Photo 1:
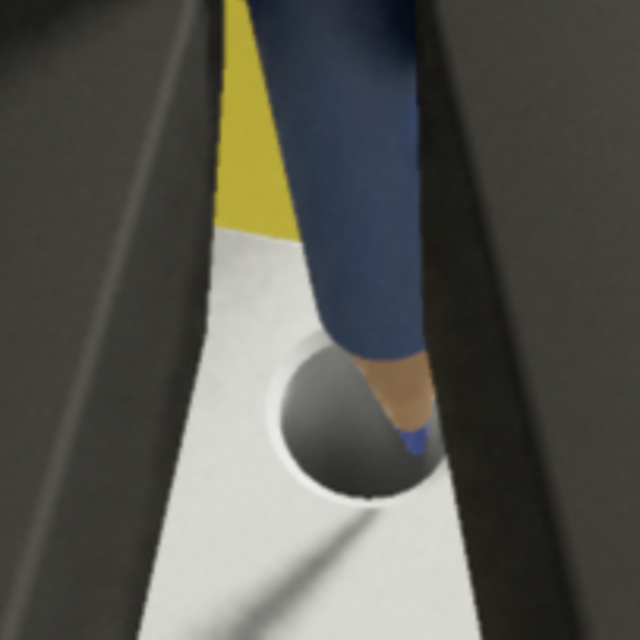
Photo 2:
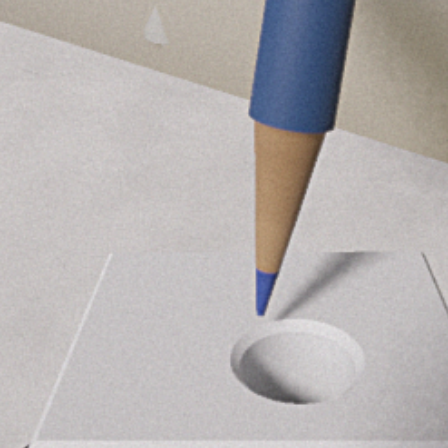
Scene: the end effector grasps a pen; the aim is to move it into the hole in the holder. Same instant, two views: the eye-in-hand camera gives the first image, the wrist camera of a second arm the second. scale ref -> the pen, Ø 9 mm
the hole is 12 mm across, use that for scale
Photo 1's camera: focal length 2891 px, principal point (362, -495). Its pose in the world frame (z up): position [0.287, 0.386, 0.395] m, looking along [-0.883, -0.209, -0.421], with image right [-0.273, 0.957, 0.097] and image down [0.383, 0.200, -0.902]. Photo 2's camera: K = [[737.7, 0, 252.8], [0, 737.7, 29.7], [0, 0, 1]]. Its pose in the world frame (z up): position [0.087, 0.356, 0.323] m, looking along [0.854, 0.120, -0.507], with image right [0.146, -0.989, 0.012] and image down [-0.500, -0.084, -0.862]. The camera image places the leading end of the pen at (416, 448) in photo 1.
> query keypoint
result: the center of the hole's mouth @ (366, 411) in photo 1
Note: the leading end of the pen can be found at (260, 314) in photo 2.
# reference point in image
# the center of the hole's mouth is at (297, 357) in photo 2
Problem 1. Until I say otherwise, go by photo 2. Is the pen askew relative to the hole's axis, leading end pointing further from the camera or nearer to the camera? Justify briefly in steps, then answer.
If it were straight, the pen would be seen about 58° from end-on
It's seen about 62° from end-on
Its tail end leans 62 - 58 = 4° further from the camera, so its leading end points nearer to the camera
Answer: nearer
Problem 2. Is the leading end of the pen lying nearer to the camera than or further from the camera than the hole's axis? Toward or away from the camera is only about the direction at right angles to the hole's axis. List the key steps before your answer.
Photo 2: leading end at (260, 314), hole at (297, 357)
Photo 1: leading end at (416, 448), hole at (366, 411)
Let g be the gap along the axis, d the offset away from photo 2's camera, and s the offset to the right in photo 2
s ≈ -3.8 mm
In photo 2 it looks 4.1 mm out along the axis: 0.82 g + 0.57 d + 0.02 s = 4.1
In photo 1 it looks -1.8 mm out along the axis: 0.48 g - 0.88 d + 0.05 s = -1.8
Solving: g = 2.8 mm, d = 3.3 mm
Answer: further
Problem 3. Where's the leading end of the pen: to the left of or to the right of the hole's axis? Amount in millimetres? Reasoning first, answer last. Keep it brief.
Leading end at (260, 314), hole at (297, 357)
Gap along the axis ≈ 2.8 mm
Pushed straight in, it lands at (260, 337)
Its miss has a component of 36.5 px to the left
Scale that way ≈ 9.51 px/mm
Offset = 36.5 / 9.51 = 3.8 mm
Answer: 3.8 mm left
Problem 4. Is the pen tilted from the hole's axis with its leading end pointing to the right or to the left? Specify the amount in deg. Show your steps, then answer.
Leading end at (260, 314)
20 mm back along its center line: (289, 133)
If it were straight, that would be at (258, 135)
The difference has a component of 30.4 px to the right
At about 9.76 px/mm, that's 30.4 / 9.76 = 3.1 mm
Its tail end leans asin(3.1 / 20) = 9° that way, so its leading end points to the left
Answer: 9° left
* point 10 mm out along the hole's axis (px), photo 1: (377, 336)
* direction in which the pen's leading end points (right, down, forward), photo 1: [0.10, 0.68, 0.73]
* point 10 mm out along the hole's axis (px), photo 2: (297, 268)
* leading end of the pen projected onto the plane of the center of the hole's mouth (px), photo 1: (413, 468)
